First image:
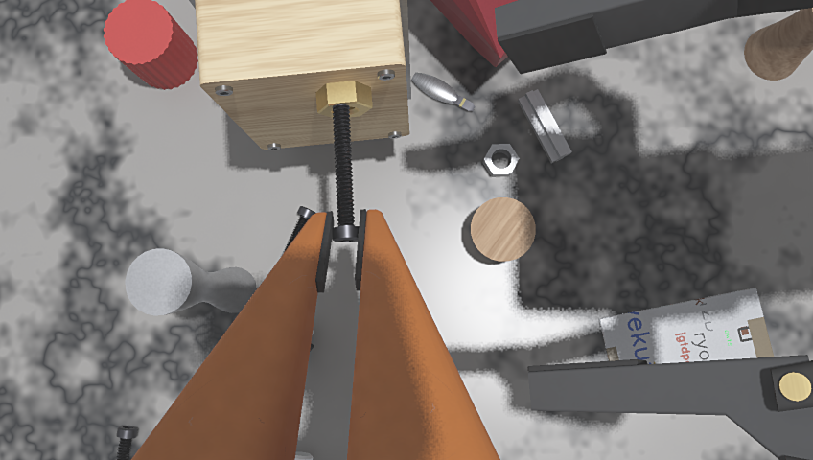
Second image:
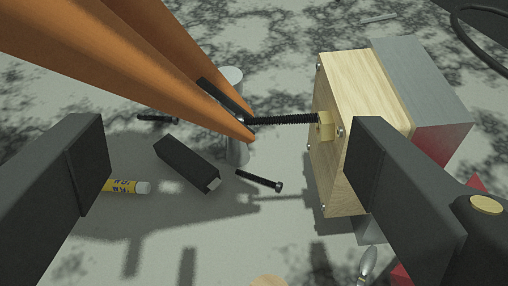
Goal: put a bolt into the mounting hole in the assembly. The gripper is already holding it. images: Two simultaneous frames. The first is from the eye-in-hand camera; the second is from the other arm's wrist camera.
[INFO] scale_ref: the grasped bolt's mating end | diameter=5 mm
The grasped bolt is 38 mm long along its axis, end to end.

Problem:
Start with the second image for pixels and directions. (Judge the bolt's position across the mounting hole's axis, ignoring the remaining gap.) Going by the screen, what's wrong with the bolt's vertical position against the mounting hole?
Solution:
It's high
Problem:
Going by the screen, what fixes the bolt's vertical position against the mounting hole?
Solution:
Bring it lower
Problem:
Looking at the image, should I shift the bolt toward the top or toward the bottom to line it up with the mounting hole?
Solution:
Shift it toward the bottom of the image.
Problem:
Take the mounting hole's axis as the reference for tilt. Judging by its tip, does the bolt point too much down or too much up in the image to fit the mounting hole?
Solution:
down
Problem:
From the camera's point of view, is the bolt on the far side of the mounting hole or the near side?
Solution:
The near side
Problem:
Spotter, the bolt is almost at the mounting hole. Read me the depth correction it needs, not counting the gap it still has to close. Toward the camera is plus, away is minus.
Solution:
-4.5 mm
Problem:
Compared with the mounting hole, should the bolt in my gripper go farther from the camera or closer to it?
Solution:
It should go farther from the camera.
